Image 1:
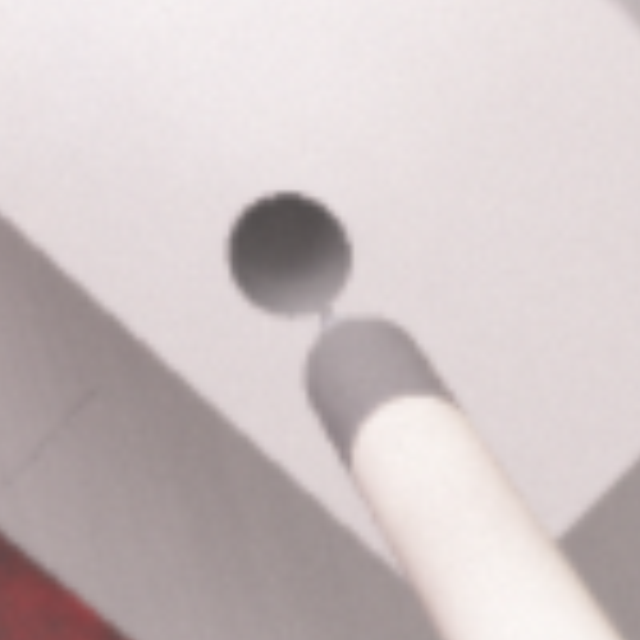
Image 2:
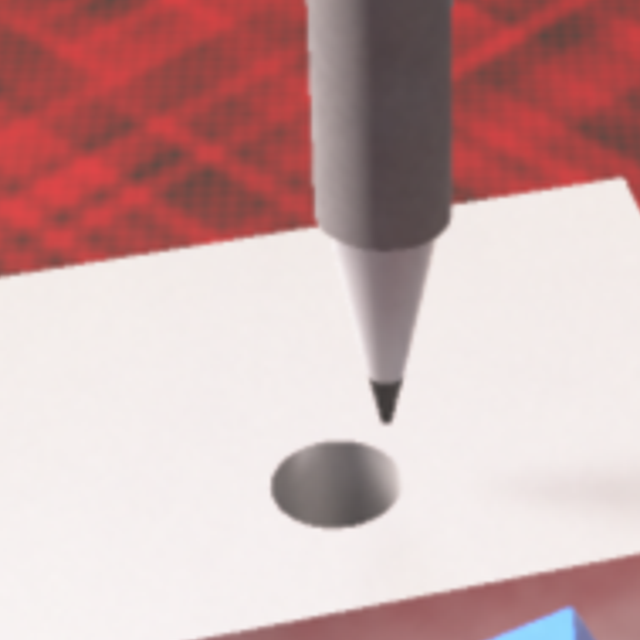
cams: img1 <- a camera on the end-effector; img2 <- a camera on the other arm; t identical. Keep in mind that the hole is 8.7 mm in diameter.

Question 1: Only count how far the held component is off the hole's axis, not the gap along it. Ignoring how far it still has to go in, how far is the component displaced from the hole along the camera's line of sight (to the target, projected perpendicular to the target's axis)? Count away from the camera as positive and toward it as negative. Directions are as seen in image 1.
+3.2 mm

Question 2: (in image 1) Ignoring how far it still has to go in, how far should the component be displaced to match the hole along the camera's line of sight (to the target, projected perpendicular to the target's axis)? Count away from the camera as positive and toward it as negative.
-3.2 mm

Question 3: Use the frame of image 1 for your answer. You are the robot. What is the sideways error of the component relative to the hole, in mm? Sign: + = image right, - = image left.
+1.4 mm

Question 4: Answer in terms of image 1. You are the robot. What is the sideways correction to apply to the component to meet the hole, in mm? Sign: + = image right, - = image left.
-1.4 mm

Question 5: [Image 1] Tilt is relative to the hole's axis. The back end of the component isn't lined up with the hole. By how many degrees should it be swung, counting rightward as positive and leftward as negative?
-5°

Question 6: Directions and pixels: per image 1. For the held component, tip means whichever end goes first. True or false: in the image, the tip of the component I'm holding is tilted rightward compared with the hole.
False

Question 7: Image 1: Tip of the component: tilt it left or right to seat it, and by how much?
Right by 5°
